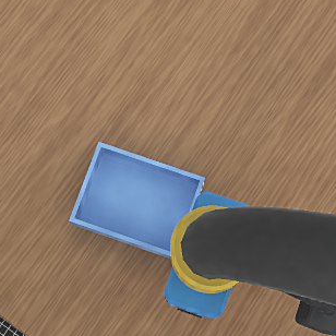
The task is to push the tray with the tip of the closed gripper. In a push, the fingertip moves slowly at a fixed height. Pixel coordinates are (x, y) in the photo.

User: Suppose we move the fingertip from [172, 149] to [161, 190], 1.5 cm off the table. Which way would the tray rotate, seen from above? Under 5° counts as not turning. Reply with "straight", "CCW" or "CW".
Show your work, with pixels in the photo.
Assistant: In the photo, it goes mostly down.
The center of mass is at [138, 202].
The push's line passes right of the center of mass.
Pushing down, right of the center of mass, turns it clockwise.
Answer: CW
